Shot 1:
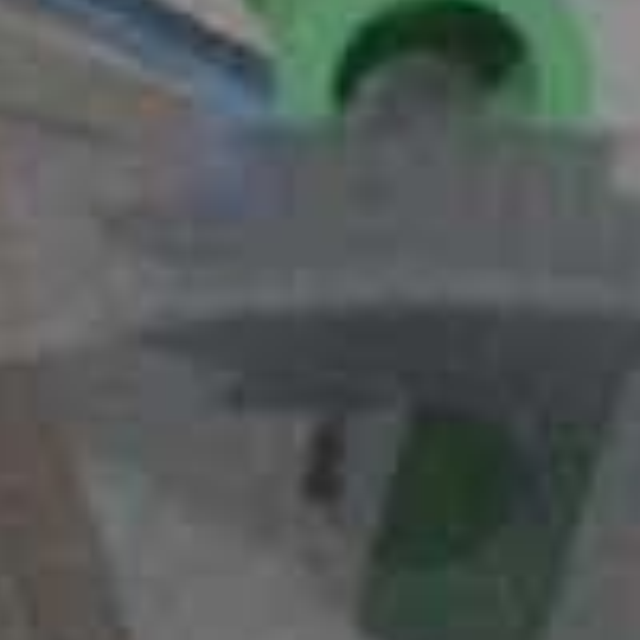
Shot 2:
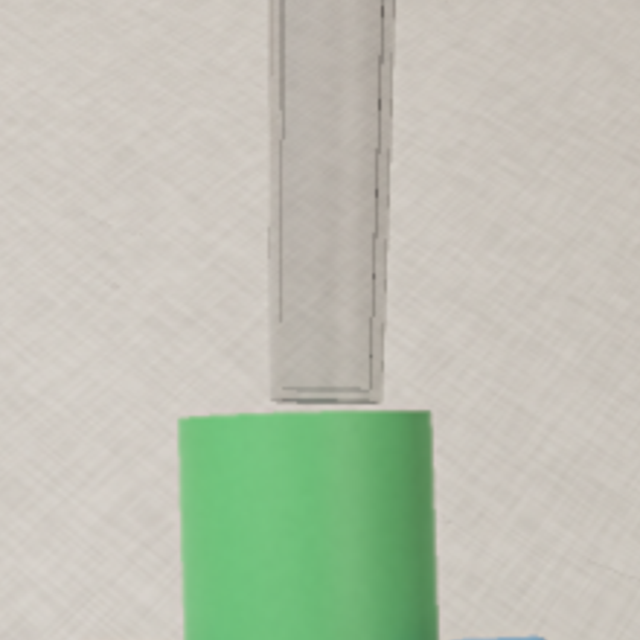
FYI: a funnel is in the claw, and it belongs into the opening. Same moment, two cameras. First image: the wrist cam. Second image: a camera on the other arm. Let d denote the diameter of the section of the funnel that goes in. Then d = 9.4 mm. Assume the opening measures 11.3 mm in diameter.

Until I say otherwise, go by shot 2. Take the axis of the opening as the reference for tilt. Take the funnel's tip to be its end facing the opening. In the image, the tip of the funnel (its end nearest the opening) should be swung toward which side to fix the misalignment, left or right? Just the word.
right
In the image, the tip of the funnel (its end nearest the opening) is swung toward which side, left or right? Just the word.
left
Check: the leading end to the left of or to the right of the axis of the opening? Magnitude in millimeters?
1.5 mm right
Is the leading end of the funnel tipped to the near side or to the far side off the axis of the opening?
Far side
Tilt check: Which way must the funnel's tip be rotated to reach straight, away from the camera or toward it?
The tip must be rotated 5° toward the camera.
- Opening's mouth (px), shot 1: (435, 90)
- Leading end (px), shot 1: (419, 117)
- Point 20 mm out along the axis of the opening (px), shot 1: (480, 229)
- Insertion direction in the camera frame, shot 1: [-0.11, -0.36, 0.92]
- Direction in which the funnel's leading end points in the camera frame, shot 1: [-0.01, -0.37, 0.93]
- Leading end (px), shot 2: (326, 401)
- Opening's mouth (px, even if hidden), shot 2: (304, 416)
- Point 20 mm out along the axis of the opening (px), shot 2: (296, 126)
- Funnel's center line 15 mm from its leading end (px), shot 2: (329, 178)
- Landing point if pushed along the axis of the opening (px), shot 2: (326, 415)
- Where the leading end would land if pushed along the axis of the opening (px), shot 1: (417, 111)
